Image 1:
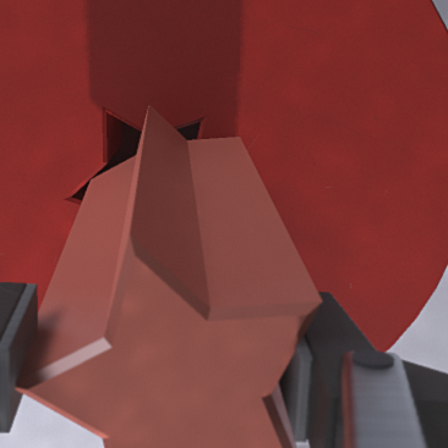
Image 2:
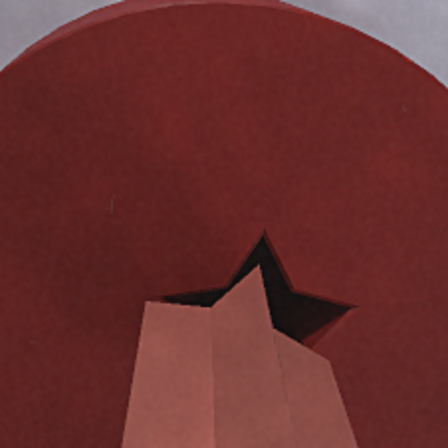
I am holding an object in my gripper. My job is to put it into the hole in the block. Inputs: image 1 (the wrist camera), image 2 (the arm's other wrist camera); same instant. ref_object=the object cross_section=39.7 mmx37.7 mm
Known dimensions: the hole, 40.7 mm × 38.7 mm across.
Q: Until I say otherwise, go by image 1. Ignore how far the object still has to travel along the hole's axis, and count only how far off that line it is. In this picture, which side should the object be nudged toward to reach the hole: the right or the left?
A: It should be nudged toward the left.

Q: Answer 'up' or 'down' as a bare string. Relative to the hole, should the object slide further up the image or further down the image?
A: down

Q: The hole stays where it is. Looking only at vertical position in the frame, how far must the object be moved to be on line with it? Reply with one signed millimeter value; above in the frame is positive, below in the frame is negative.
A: -1.6 mm

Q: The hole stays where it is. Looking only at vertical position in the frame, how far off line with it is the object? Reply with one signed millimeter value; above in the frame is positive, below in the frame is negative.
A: +1.6 mm

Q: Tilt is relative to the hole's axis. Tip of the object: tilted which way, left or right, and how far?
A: 3° to the left

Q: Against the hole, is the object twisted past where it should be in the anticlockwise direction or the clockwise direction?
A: clockwise

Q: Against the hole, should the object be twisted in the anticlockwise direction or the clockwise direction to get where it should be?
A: anticlockwise

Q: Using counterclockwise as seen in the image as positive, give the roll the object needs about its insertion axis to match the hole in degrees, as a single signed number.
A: 14
